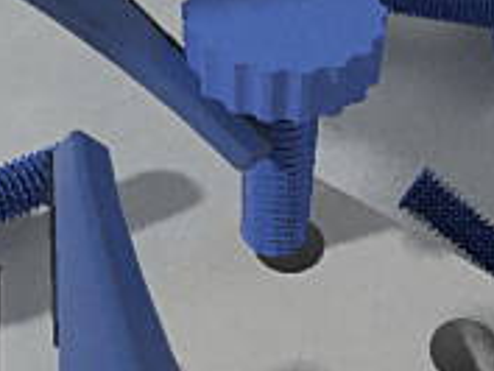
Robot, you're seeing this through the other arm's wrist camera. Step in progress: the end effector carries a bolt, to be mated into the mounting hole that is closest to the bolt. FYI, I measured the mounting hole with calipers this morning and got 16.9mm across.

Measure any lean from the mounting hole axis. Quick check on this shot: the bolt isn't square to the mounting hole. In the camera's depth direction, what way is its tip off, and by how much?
Toward the camera, 2°
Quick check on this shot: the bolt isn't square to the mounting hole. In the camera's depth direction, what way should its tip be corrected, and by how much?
Away from the camera, 2°
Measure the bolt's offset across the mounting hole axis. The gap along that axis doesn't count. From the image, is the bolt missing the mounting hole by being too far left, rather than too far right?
Yes
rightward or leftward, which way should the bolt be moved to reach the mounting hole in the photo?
rightward
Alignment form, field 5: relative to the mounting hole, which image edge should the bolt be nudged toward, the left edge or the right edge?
Right edge
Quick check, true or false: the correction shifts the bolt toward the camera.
True
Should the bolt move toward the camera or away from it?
toward
